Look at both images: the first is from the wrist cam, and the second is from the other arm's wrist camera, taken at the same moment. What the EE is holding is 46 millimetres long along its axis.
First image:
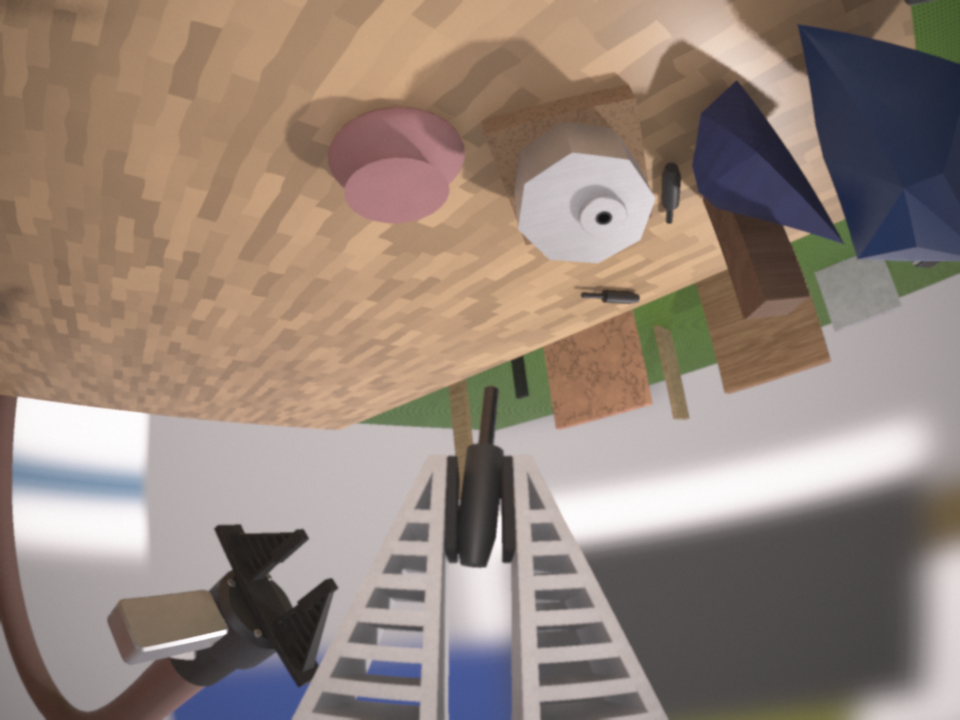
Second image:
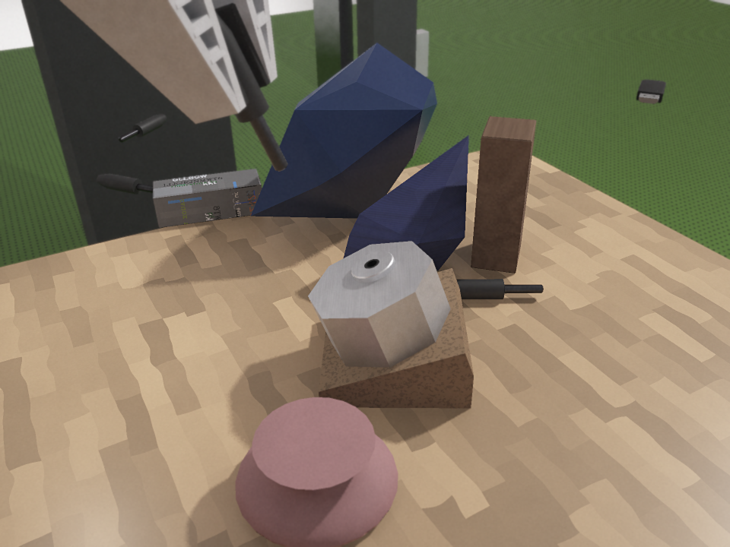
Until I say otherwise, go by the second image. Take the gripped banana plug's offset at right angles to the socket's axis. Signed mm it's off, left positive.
13.8 mm

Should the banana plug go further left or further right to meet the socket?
right

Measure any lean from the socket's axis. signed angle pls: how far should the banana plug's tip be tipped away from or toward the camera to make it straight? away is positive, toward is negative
-5°

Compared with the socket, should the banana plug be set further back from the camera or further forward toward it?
Further back

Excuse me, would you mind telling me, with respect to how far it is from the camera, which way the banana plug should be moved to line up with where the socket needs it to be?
Farther from the camera

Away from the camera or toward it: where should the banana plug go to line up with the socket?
Away from it

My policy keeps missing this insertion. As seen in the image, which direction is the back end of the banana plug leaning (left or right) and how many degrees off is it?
Left, 2 degrees
